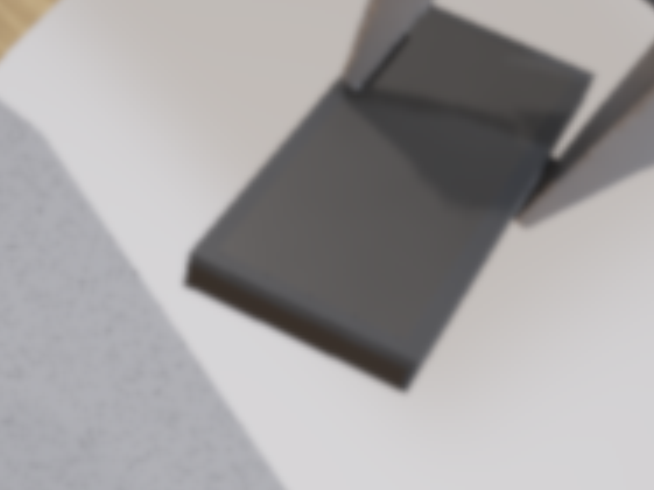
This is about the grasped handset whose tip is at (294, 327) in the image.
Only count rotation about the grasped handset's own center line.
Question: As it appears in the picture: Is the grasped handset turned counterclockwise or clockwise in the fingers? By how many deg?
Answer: 25° counterclockwise
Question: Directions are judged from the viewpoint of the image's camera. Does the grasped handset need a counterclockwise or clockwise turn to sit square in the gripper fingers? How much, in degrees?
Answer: 25° clockwise
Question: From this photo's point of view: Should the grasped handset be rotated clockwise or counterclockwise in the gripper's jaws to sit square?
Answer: Clockwise
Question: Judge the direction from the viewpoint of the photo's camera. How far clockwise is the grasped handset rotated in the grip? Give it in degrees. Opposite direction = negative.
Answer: -25
